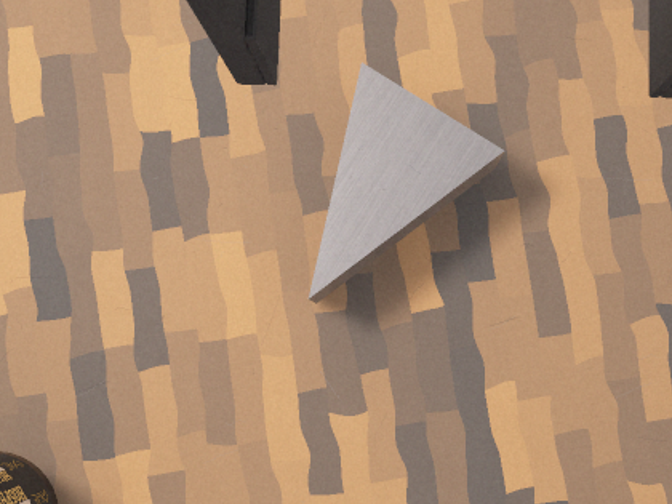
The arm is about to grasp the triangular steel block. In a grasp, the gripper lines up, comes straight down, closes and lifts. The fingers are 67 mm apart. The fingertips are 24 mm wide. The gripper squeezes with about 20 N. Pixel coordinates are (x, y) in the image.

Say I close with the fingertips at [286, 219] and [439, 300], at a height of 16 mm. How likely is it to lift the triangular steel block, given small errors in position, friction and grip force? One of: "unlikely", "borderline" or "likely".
borderline
